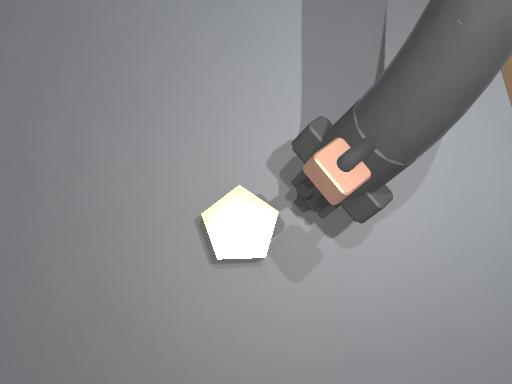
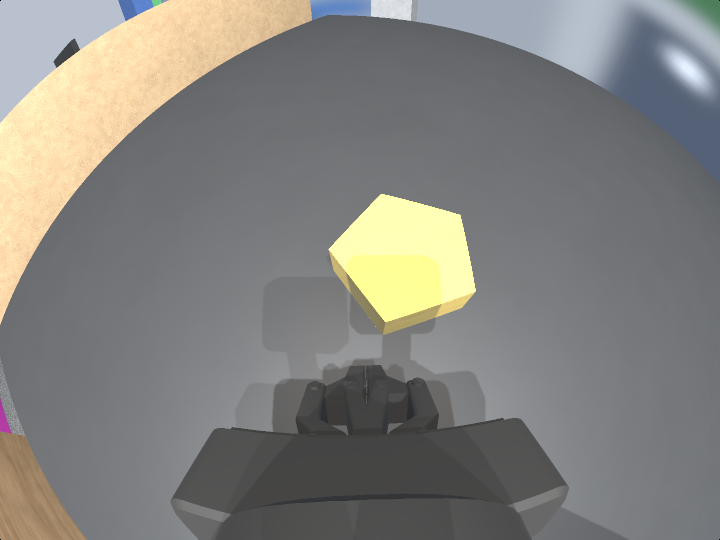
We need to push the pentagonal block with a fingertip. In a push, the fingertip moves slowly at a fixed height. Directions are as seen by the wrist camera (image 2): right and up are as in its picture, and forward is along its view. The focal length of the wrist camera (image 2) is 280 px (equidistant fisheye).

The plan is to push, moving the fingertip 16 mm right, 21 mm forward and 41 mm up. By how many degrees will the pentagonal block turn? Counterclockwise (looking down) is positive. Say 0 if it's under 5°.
0

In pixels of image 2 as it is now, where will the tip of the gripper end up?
[394, 293]

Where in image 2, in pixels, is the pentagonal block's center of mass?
[405, 260]

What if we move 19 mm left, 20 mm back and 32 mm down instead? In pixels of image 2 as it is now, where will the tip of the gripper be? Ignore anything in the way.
[324, 456]
